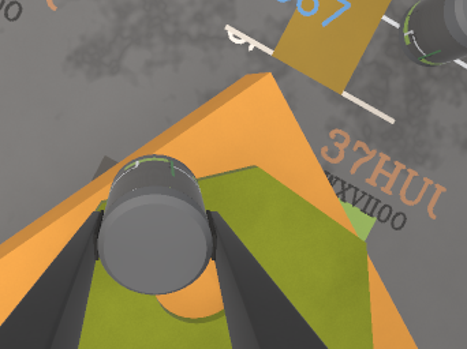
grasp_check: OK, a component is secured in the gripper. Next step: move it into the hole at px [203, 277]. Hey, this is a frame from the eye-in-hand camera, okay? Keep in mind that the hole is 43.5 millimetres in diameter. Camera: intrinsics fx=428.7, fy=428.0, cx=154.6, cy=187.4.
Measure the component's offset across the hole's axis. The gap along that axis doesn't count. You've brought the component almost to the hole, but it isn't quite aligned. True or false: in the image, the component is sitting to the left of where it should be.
True
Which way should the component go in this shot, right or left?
It should go right.
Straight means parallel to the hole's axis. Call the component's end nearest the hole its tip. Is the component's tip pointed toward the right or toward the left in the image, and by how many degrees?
Toward the right, 11°
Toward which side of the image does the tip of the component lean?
Right
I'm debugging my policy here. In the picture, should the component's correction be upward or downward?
Downward
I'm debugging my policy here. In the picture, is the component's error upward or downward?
Upward
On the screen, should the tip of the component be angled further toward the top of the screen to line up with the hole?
No
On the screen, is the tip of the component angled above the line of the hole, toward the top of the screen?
Yes
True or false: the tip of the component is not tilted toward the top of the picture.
False
